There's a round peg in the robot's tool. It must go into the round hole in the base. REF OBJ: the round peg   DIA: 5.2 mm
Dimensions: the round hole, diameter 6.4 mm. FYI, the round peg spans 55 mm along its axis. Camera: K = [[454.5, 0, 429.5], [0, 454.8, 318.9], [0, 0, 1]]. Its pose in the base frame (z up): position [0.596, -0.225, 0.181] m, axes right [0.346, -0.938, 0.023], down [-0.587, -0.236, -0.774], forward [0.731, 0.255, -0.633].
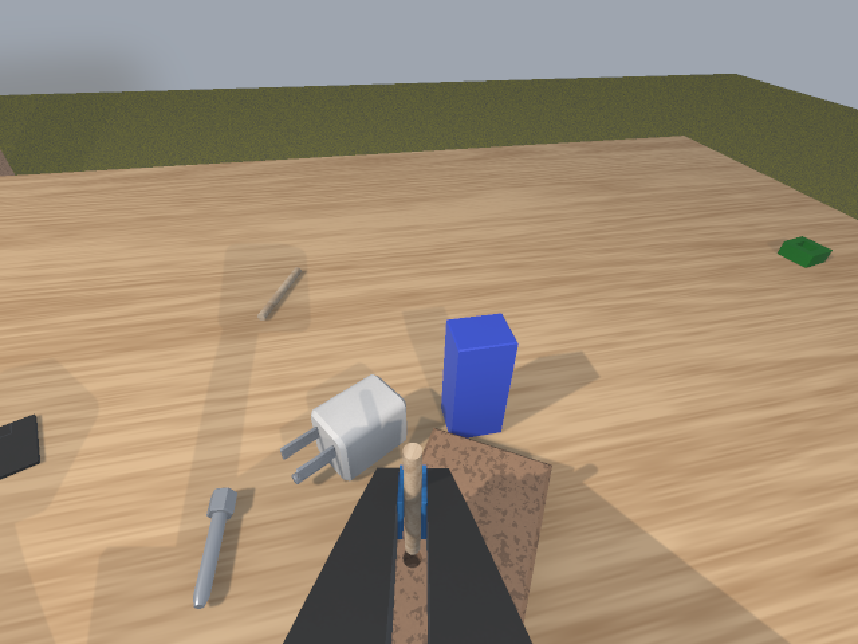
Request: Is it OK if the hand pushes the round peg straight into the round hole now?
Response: Yes. It's lined up and straight, so guide it straight in.

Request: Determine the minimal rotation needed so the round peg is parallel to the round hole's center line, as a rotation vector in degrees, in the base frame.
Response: [0, 0, 0]

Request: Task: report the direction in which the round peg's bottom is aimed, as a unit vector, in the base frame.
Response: [0.00, 0.00, -1.00]

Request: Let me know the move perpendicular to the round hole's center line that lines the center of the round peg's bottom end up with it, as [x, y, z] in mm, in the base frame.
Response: [0.2, 0.2, 0.0]

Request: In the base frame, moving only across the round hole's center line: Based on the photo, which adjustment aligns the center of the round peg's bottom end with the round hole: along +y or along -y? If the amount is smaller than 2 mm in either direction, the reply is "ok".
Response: ok
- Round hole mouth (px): (412, 557)
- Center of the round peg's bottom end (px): (412, 546)
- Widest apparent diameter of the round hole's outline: 19 px
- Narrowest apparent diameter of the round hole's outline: 18 px
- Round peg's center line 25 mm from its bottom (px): (412, 508)
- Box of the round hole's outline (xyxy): [403, 548, 421, 567]
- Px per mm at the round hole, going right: 2.9
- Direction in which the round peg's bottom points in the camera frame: [-0.02, 0.77, 0.63]
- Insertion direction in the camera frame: [-0.02, 0.77, 0.63]
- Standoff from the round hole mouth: 8.5 mm
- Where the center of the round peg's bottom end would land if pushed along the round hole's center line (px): (412, 558)
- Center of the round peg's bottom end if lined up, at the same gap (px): (412, 546)
